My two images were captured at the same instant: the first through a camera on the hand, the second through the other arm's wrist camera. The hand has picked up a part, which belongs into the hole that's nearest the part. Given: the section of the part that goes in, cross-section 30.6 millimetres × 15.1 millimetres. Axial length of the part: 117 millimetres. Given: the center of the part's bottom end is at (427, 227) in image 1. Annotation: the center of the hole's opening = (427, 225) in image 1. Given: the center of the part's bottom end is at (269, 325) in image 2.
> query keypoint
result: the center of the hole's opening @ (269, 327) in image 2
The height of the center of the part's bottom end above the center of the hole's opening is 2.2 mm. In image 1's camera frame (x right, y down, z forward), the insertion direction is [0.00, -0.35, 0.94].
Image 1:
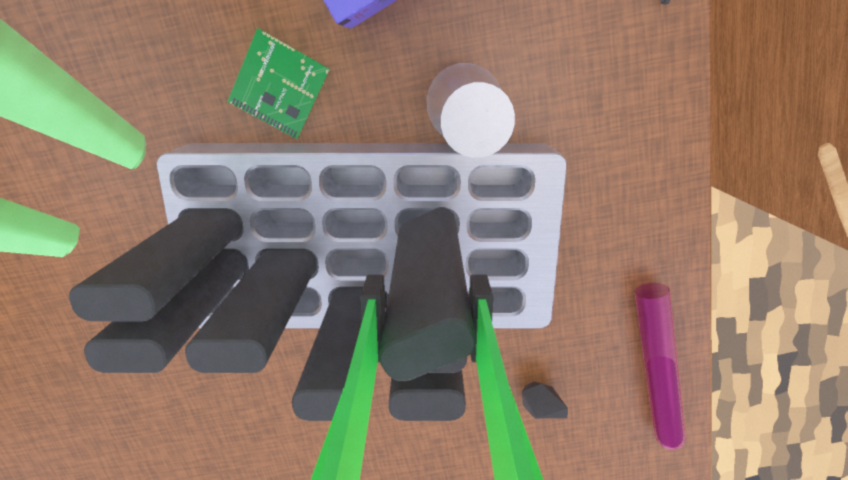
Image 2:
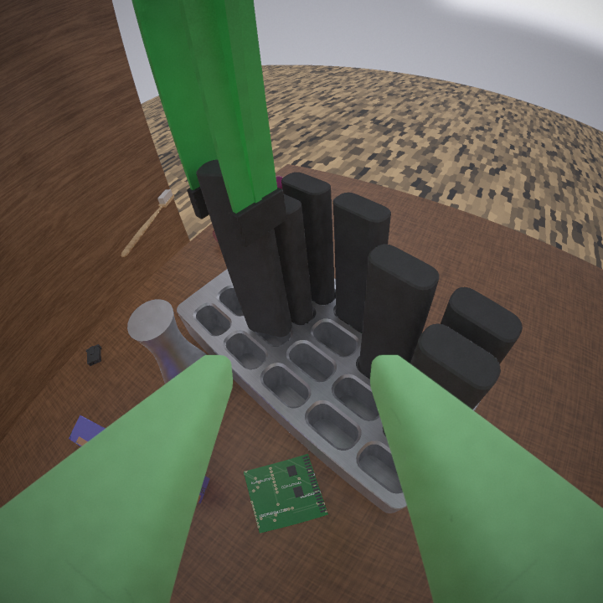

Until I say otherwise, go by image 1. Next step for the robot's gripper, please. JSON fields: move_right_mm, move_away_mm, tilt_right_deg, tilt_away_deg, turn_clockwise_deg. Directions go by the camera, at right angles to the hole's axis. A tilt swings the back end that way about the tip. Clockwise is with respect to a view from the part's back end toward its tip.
{"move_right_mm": 0.0, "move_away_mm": -0.4, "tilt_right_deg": 0, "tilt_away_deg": 0, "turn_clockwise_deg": 26}
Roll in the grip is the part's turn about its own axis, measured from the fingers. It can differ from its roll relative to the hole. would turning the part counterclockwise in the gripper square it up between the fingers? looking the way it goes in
no
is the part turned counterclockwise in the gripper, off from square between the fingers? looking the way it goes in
yes
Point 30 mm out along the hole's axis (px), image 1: (427, 245)
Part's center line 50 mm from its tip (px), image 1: (427, 265)
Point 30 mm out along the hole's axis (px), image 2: (261, 299)
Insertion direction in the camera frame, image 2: [0.09, 0.64, 0.76]
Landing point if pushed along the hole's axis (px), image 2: (270, 327)
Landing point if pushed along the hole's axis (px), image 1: (427, 225)
